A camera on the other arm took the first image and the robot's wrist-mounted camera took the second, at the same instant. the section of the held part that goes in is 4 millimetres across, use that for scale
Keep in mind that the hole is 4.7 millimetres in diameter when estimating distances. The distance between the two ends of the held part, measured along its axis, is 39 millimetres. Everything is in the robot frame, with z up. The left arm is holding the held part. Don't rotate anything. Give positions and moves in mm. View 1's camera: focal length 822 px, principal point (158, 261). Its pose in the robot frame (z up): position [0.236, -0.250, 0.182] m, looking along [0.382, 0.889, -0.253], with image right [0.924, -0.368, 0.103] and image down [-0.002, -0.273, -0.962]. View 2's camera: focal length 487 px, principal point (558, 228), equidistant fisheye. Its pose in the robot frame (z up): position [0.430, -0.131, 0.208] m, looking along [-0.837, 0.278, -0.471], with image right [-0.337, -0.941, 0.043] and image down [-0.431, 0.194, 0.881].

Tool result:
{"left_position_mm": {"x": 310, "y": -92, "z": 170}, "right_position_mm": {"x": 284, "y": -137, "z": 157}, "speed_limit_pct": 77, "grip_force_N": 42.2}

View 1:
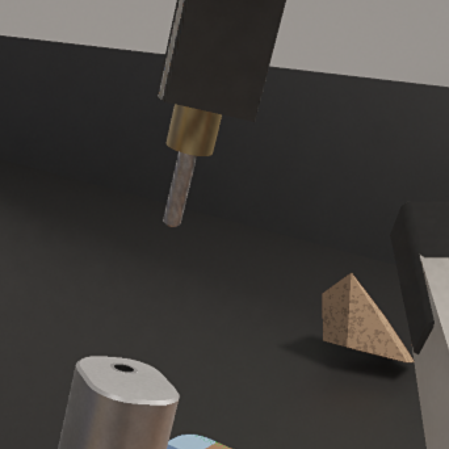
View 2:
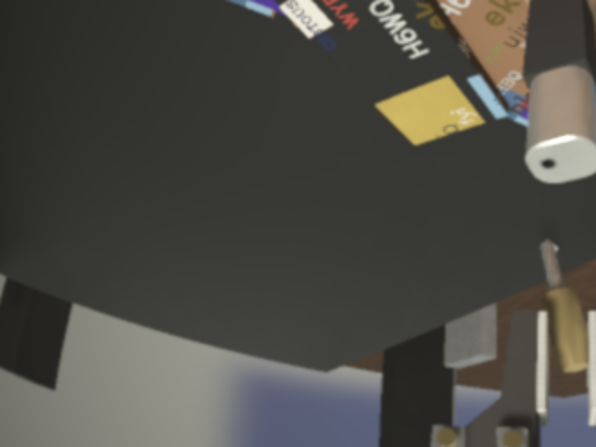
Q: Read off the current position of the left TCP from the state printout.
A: {"x": 310, "y": -92, "z": 170}

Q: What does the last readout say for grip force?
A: 42.2 N
